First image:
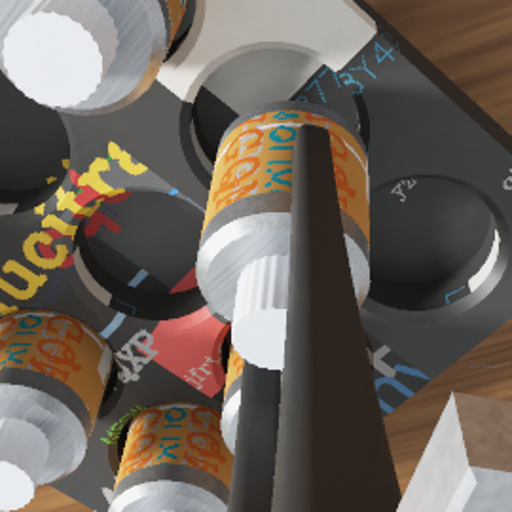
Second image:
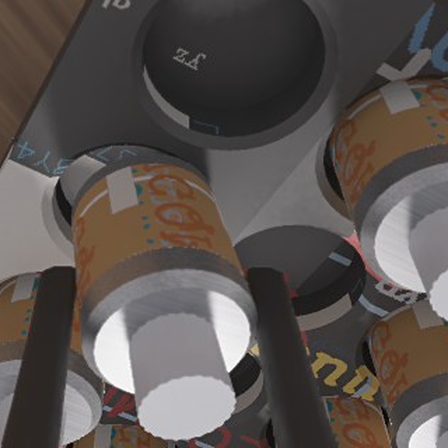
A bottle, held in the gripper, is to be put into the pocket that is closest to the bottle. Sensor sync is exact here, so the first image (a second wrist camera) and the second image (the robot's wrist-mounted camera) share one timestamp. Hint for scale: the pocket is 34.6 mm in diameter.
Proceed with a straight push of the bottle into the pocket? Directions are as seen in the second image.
No. Swing the bottle's back end 10.7° left, pivoting on its leading end. Move the bottle 2.7 mm left and 4.9 mm to the far side. Then guide it straight in.
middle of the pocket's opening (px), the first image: (274, 133)
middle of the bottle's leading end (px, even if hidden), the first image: (293, 157)
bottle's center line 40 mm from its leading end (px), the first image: (280, 302)
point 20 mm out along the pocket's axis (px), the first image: (270, 180)
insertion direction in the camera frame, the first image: [0.01, -0.51, 0.86]
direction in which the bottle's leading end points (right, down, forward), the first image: [0.04, -0.66, 0.75]
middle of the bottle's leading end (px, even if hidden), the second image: (142, 207)
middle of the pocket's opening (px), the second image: (128, 215)
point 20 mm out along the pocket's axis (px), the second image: (122, 283)
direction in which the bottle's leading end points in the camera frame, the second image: [-0.12, -0.51, 0.85]
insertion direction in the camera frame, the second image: [0.07, -0.53, 0.85]
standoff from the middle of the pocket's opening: 2.6 mm
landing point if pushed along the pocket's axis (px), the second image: (142, 199)
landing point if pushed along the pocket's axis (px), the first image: (293, 151)

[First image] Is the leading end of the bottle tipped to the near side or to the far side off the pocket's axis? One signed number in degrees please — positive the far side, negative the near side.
-10.8

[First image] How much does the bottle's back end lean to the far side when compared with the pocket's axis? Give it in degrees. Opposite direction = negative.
10.8
